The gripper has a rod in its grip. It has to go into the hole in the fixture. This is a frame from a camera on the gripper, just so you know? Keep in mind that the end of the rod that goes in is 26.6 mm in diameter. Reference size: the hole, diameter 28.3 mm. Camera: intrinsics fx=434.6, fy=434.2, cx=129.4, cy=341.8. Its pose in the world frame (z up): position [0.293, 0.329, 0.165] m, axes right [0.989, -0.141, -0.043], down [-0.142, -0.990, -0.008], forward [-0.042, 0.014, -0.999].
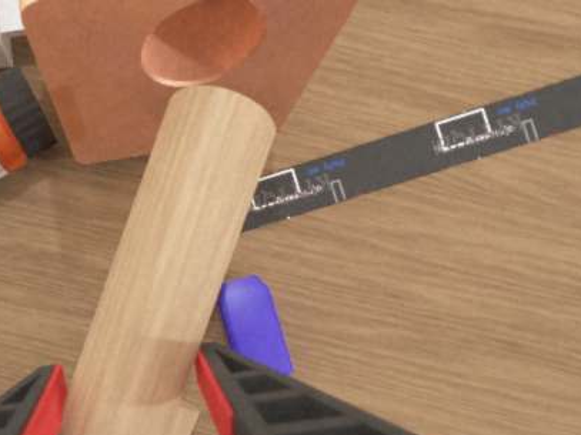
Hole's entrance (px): (202, 47)
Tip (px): (220, 121)
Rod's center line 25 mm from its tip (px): (186, 219)
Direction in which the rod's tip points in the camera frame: [0.33, -0.94, -0.03]
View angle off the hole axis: 57°
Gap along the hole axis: 17.6 mm
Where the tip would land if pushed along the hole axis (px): (210, 50)

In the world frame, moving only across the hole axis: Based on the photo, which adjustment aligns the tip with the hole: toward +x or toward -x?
-x

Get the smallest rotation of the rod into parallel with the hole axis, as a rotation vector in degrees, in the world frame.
[-1, 0, 28]

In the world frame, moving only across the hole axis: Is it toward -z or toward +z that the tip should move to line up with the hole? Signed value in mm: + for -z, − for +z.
-1.3

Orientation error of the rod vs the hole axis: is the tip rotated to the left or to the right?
Right

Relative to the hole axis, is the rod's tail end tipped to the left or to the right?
Left

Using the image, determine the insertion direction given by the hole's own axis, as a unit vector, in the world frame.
[0.00, 1.00, 0.00]

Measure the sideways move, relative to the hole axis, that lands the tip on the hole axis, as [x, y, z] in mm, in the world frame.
[-2.0, 0.0, 1.3]

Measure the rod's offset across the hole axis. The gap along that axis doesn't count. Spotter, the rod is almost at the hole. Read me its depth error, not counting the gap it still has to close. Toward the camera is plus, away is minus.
-1.7 mm
